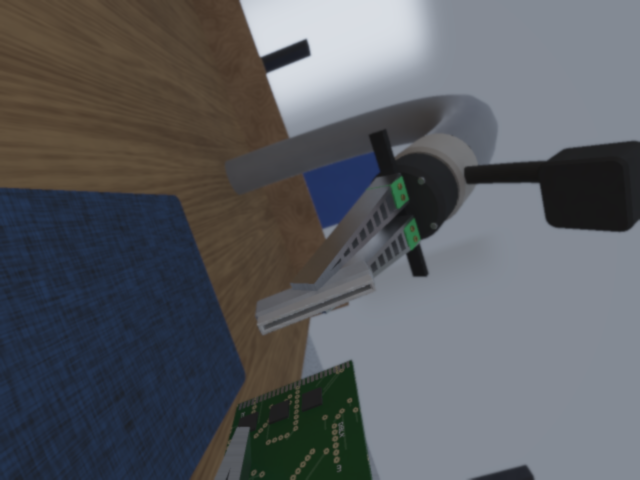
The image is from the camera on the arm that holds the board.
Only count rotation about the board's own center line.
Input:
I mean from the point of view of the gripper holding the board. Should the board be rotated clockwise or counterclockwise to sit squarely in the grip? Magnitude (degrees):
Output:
Clockwise, 27°
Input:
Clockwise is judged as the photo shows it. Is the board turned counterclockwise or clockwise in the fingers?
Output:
Counterclockwise
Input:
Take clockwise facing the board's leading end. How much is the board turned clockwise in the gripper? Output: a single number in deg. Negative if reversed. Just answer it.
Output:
27
